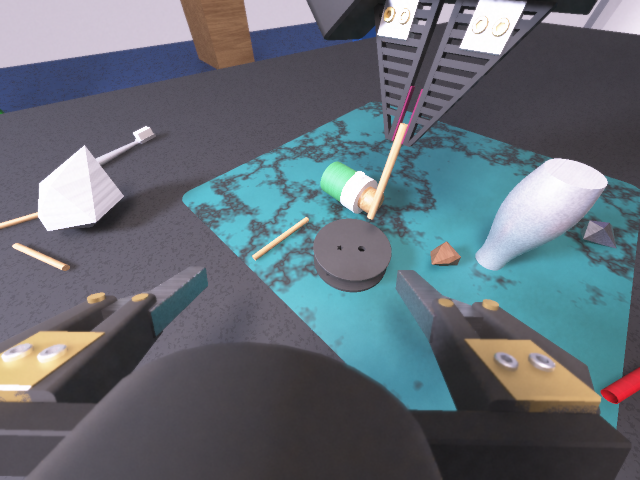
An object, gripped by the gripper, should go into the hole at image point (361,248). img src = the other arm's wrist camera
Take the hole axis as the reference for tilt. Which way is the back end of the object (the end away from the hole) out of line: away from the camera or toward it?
Away from the camera
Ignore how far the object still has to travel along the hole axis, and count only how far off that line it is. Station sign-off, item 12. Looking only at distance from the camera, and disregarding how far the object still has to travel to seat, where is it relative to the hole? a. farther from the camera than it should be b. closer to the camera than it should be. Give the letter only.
a
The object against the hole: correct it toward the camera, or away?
toward the camera
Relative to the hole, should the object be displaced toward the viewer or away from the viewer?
Toward the viewer
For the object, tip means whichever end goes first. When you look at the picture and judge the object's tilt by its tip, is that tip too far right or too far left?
The tip is too far left.
